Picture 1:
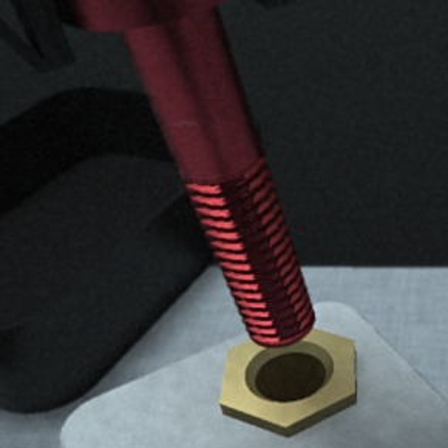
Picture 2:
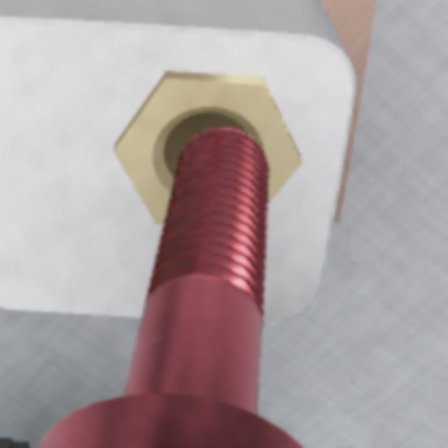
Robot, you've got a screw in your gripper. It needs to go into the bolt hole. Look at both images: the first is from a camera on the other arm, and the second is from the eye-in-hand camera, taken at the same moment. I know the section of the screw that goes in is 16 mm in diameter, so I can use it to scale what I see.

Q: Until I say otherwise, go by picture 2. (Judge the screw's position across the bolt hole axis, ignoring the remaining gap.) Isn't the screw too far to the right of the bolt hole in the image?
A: Yes

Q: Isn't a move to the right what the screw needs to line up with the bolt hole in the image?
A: No

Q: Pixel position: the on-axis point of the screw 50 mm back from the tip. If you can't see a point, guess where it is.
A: (196, 361)

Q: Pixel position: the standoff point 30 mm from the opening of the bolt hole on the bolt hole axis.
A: (214, 249)

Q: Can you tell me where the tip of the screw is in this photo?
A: (223, 167)

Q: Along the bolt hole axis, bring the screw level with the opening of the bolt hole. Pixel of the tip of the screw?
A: (220, 140)

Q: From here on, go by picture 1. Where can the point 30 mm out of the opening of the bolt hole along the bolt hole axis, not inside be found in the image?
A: (266, 264)

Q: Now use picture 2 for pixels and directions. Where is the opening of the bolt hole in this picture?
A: (208, 157)

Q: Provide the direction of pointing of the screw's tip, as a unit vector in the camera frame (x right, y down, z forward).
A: [0.10, -0.46, 0.88]

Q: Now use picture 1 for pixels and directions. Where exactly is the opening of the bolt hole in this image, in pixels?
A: (289, 370)

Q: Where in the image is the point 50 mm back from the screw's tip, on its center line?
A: (206, 120)

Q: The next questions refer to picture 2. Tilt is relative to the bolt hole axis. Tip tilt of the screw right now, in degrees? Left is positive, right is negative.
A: -6°

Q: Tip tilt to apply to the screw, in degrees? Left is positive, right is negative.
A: +6°

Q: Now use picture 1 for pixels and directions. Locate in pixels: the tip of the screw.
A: (282, 324)

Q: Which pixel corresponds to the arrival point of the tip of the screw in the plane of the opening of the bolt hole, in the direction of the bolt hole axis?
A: (289, 357)

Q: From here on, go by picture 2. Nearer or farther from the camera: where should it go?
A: farther
